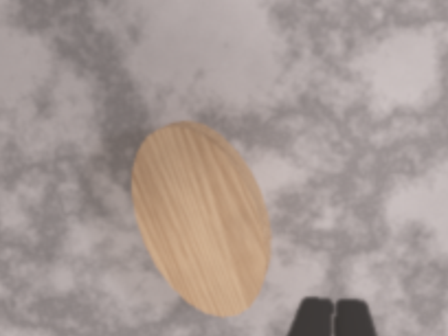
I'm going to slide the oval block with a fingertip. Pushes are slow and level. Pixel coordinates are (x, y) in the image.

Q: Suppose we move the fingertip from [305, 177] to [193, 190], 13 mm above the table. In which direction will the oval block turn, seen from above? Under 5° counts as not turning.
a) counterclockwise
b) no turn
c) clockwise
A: a
